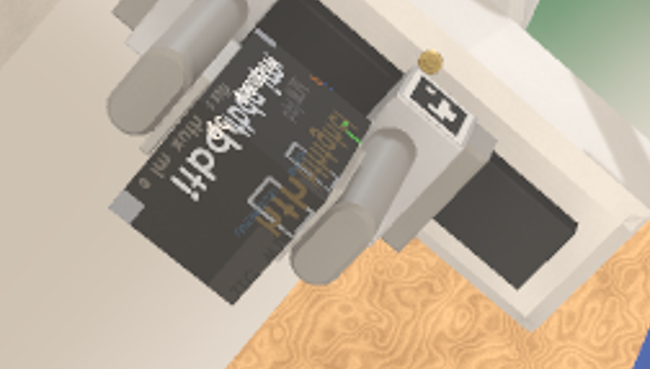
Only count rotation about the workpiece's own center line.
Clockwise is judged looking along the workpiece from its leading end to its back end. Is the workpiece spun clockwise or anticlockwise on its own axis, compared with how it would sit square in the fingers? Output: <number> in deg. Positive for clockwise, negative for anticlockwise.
-1

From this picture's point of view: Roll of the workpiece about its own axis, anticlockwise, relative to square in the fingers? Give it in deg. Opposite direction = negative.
1

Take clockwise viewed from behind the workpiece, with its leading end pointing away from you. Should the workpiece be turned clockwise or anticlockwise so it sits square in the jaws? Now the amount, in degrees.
1° anticlockwise

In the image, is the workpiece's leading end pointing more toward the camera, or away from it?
toward
